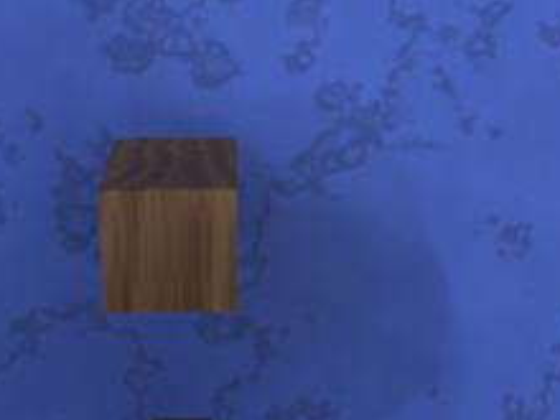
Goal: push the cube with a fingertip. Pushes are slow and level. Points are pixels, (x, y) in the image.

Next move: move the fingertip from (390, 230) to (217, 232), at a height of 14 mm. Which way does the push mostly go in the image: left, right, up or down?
left

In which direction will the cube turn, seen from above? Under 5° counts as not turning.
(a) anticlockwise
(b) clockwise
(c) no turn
c
